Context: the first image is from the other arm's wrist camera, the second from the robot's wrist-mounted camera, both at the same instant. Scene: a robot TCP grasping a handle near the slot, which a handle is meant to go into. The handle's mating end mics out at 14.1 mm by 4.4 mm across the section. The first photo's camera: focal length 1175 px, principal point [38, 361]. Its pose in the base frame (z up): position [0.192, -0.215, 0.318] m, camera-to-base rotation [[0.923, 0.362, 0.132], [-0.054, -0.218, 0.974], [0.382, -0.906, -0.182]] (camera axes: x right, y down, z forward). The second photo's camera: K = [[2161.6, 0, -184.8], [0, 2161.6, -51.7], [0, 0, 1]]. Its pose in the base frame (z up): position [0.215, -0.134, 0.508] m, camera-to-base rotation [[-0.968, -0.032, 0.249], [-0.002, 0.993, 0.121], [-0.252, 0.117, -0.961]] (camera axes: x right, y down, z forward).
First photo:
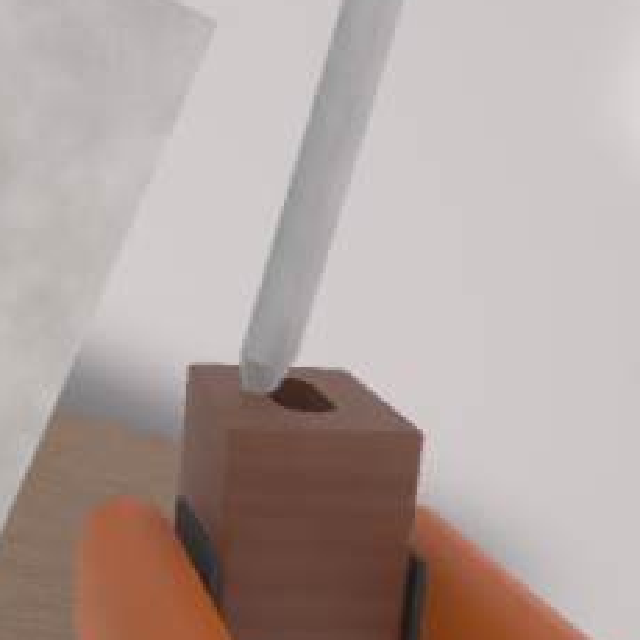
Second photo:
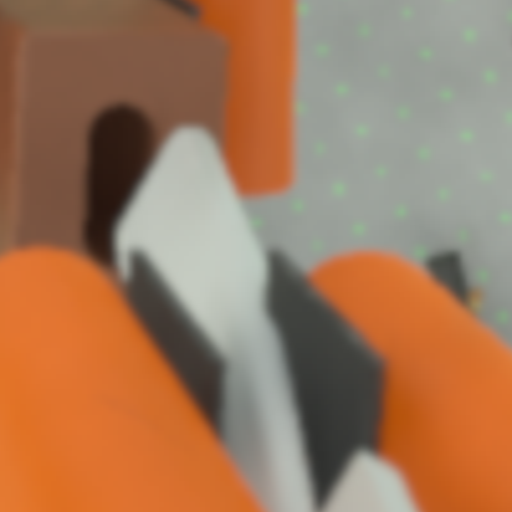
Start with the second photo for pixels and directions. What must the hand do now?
Tilt the handle's back end 11 deg right, pivoting on its leading end. Roll it 26 deg counterclockwise, as seen from its back end. Shift the handle 4 mm left. Then slide it straight in.
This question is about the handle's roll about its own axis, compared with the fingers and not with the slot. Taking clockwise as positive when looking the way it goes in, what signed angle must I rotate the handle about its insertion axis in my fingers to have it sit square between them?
-26°
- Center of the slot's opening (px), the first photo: [295, 393]
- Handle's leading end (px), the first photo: [260, 388]
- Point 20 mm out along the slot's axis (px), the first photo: [312, 220]
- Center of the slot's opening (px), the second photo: [119, 186]
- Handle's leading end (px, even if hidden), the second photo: [163, 184]
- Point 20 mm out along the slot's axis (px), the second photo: [170, 238]
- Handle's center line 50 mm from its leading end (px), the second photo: [202, 325]
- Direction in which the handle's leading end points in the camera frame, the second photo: [0.10, -0.10, 0.99]
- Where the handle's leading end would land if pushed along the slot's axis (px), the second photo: [161, 183]
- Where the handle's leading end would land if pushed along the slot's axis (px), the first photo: [259, 393]
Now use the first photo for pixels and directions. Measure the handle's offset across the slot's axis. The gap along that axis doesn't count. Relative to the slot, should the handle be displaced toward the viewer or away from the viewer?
Away from the viewer
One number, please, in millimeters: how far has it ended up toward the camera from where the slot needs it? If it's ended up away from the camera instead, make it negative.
+1 mm
